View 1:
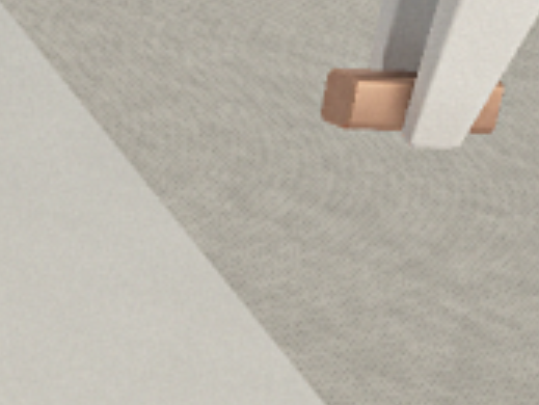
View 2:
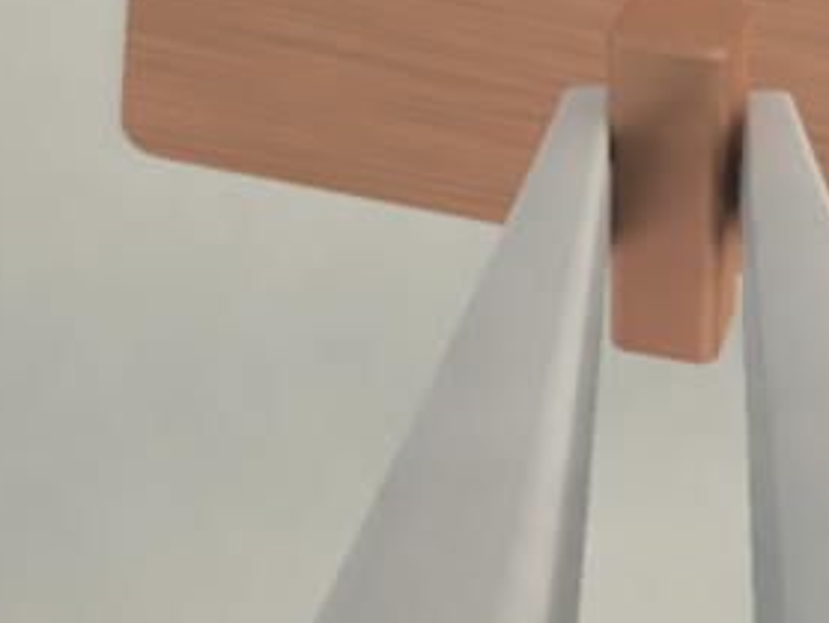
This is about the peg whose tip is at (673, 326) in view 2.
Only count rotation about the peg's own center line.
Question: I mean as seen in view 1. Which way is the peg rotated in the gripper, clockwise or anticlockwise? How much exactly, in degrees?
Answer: Anticlockwise, 14 degrees
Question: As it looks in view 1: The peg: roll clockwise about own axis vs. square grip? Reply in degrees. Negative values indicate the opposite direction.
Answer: -14
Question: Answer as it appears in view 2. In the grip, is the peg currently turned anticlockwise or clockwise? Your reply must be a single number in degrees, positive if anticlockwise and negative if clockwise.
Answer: -14
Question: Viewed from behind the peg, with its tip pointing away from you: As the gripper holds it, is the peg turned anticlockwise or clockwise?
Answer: Clockwise
